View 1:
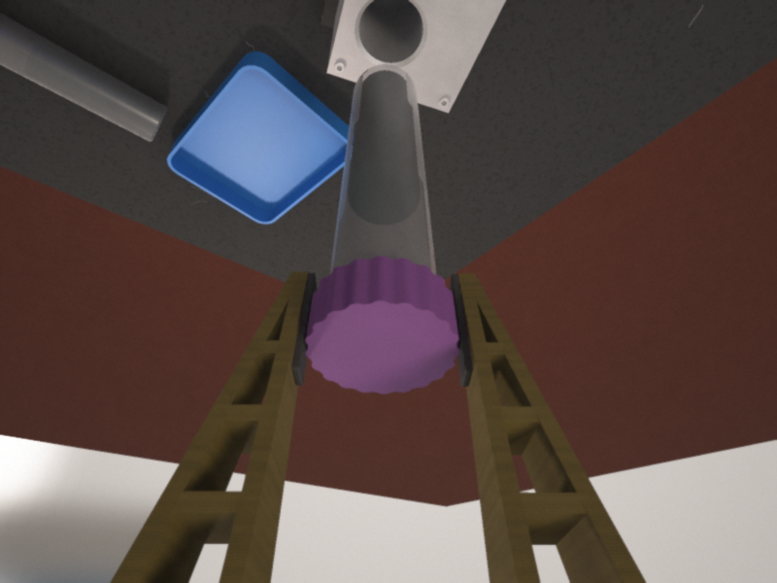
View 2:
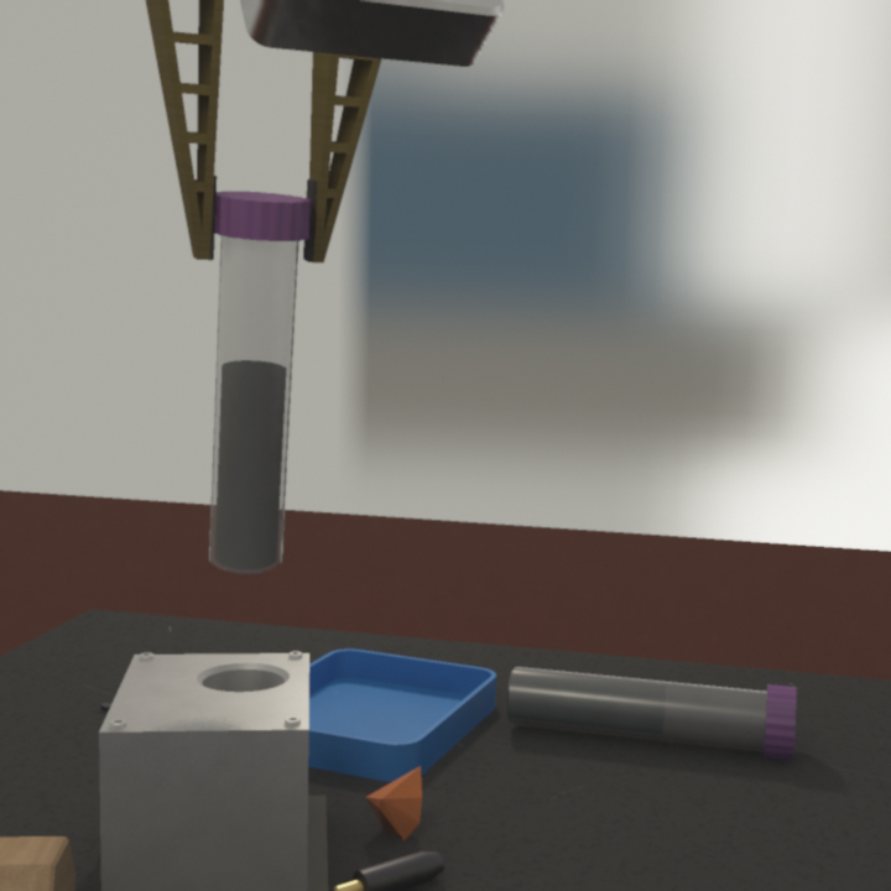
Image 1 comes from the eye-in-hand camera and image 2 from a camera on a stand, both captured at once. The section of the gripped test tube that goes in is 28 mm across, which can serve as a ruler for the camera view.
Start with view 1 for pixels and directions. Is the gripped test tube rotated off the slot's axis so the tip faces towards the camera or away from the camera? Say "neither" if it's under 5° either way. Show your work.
If it were straight, the gripped test tube would be seen about 31° from end-on
It's seen about 22° from end-on
Its rear end leans 31 - 22 = 9° towards the camera, so its tip points away from the camera
Answer: away
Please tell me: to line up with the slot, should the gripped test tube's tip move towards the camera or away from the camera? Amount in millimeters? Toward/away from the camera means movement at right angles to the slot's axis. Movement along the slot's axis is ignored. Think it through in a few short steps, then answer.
View 1: tip at (385, 96), slot at (391, 33)
View 2: tip at (245, 561), slot at (243, 677)
Let g be the gap along the axis, d the offset away from view 1's camera, and s the offset to the right in view 1
s ≈ -2.6 mm
In view 1 it looks 24.4 mm out along the axis: 0.42 g + 0.91 d + 0.01 s = 24.4
In view 2 it looks 44.0 mm out along the axis: 0.95 g + 0.3 d - 0.09 s = 44.0
Solving: g = 44.0 mm, d = 6.5 mm
Answer: 6.5 mm towards
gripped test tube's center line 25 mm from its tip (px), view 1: (384, 122)
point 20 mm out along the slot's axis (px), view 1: (391, 53)
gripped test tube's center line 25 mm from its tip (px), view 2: (248, 500)
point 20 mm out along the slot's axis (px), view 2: (243, 626)
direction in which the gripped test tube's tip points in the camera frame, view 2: [-0.08, 0.96, 0.27]
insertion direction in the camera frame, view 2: [-0.02, 0.99, 0.14]
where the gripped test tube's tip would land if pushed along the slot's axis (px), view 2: (245, 671)
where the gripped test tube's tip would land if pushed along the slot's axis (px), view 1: (385, 47)
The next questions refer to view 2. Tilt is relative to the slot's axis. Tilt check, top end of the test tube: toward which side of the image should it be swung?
Left
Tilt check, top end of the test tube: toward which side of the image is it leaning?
Right
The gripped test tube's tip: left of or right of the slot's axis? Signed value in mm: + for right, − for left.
0.7
